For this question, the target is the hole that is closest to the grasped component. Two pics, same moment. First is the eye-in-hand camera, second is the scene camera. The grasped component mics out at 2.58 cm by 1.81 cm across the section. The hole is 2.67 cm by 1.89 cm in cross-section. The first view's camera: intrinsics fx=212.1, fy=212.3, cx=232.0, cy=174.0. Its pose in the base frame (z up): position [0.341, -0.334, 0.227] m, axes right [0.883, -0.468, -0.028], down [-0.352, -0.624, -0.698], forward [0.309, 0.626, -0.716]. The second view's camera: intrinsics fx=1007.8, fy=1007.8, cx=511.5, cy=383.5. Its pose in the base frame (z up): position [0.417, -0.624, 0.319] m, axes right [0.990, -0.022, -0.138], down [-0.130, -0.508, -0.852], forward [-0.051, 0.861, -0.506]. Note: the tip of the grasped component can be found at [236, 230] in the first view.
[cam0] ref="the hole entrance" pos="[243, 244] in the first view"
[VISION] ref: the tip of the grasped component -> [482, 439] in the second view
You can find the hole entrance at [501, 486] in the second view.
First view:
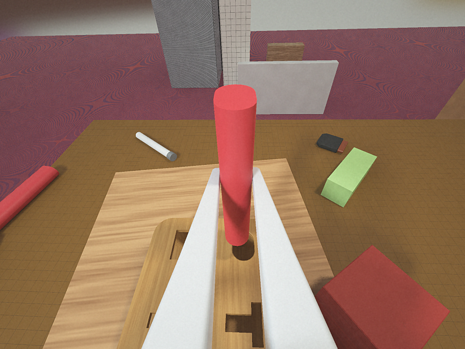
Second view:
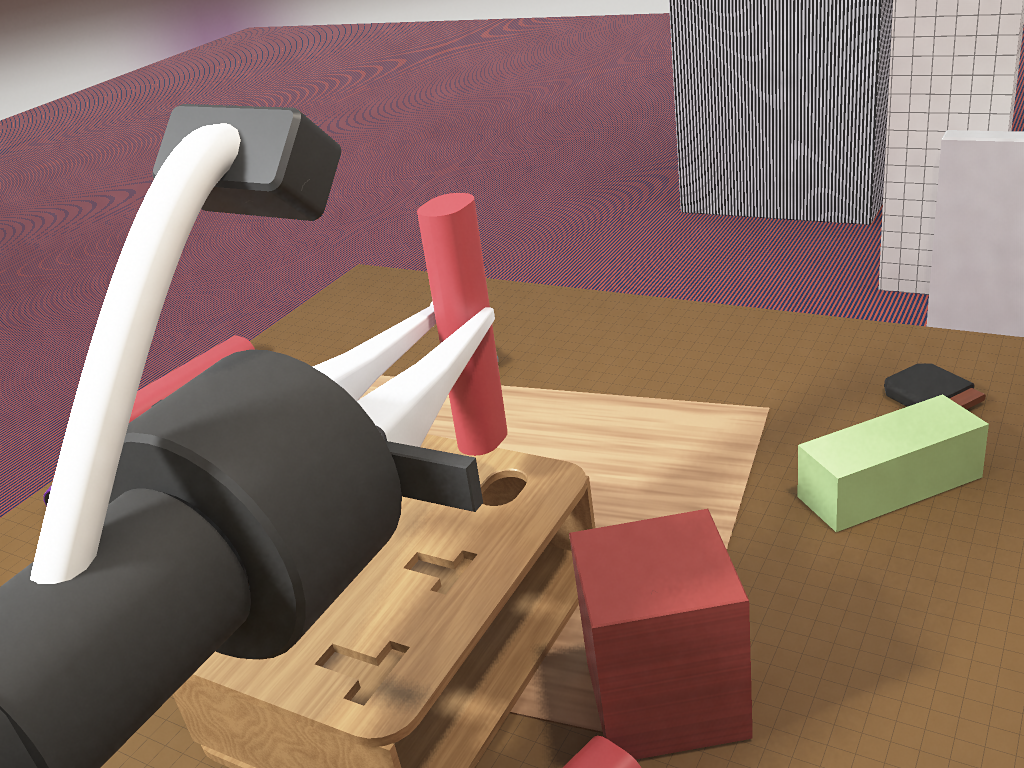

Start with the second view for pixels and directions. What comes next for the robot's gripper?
Move the grasped component 4.4 mm right and 2.9 mm closer to the camera. Then guide it straight in.
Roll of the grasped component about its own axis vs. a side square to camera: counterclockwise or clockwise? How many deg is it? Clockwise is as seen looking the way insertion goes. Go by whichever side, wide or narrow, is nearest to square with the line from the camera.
33 degrees clockwise
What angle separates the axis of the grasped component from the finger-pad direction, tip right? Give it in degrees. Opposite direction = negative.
0
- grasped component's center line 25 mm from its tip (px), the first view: [236, 211]
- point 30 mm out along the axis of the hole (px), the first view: [243, 226]
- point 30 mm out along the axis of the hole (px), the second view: [491, 430]
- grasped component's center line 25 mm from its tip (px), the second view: [475, 389]
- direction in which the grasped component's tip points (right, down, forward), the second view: [0.12, 0.87, 0.48]
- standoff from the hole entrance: 24.7 mm
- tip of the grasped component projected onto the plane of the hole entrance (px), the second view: [491, 484]
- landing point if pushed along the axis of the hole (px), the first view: [237, 245]
